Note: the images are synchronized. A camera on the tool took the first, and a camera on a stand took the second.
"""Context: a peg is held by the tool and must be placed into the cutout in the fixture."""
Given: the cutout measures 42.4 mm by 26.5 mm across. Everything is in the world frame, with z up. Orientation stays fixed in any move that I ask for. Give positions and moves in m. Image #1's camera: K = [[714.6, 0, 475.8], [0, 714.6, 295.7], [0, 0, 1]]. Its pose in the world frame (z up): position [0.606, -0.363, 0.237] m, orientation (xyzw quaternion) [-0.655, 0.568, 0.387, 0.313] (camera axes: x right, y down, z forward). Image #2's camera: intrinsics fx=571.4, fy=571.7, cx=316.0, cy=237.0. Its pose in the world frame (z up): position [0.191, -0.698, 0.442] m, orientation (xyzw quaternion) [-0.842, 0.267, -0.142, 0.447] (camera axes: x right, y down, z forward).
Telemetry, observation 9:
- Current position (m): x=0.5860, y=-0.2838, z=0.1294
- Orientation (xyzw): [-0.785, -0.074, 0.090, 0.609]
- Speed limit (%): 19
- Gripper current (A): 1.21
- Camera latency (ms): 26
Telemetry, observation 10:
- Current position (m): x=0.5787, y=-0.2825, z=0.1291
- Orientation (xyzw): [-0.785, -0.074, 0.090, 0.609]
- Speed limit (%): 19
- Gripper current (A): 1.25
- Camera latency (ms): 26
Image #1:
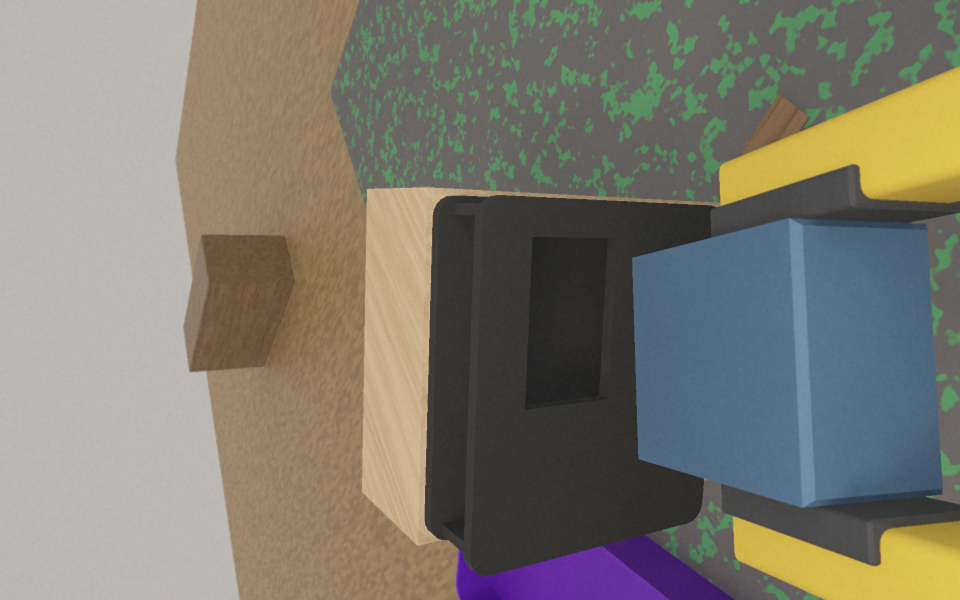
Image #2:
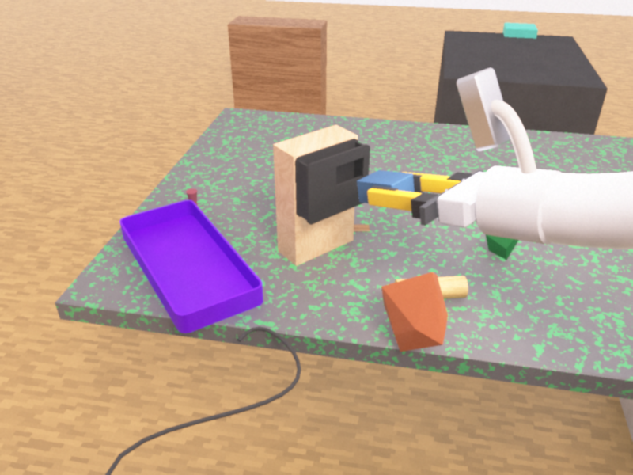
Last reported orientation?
[-0.785, -0.074, 0.090, 0.609]

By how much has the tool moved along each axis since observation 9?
x=-0.0073, y=0.0013, z=-0.0003

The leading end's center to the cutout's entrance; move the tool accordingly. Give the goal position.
x=0.5794, y=-0.2471, z=0.1319
